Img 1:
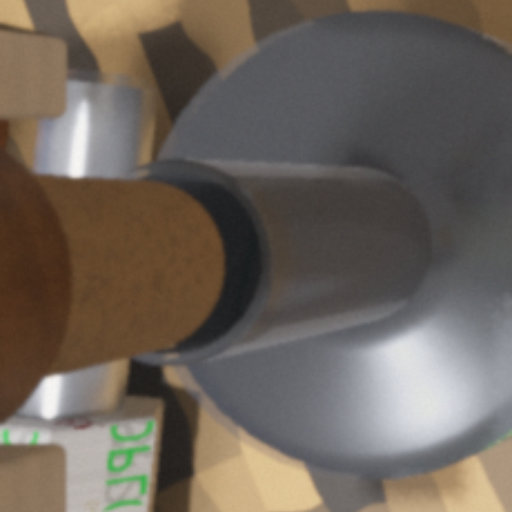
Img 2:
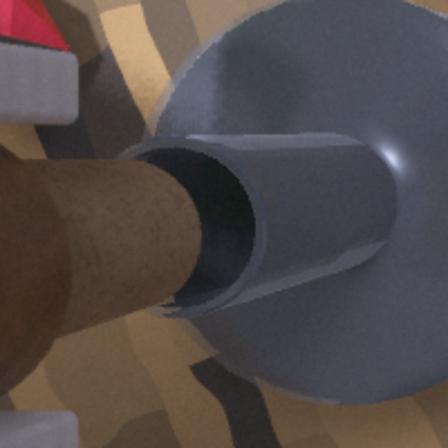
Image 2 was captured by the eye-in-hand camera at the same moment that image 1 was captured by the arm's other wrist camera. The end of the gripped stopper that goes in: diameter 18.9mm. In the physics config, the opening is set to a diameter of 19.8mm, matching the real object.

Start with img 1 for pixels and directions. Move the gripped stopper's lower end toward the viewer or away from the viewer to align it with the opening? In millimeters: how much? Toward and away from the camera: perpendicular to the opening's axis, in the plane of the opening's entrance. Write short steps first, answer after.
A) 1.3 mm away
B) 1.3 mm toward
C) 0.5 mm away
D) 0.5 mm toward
Img 1: tip at [138, 266], opening at [171, 262]
Img 2: tip at [124, 235], opening at [174, 228]
Let g be the gap along the axis, d the offset away from img 1's camera, and s the offset downward in img 1
s ≈ 0.1 mm
In img 1 it looks 2.8 mm out along the axis: 0.55 g + 0.83 d = 2.8
In img 2 it looks 4.8 mm out along the axis: 0.53 g - 0.84 d - 0.06 s = 4.8
Solving: g = 7.0 mm, d = -1.3 mm
=> A
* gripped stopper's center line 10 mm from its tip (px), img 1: [65, 273]
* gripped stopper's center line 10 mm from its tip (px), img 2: [60, 245]
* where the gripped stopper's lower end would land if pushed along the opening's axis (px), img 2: [163, 228]
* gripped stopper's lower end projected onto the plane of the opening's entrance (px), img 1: [183, 262]
